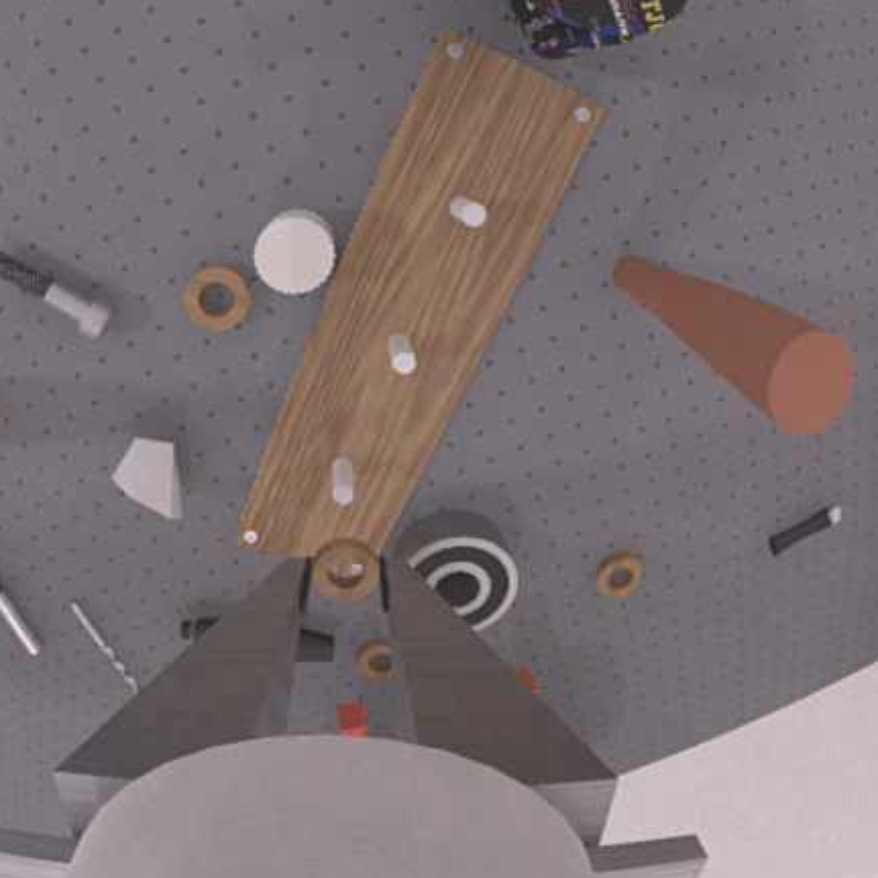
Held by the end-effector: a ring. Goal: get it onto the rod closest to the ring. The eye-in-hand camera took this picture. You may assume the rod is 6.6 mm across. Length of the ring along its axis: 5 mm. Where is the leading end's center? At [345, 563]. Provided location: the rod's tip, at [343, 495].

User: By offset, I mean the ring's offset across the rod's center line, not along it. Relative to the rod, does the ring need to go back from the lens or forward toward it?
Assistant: Forward toward the lens, 15.2 mm.
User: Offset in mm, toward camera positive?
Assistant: -15.2 mm
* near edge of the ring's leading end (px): [344, 536]
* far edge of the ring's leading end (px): [346, 588]
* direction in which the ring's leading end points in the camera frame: [-0.03, -0.58, 0.81]
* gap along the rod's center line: 14.9 mm
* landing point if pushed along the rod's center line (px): [344, 536]
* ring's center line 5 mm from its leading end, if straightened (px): [345, 573]
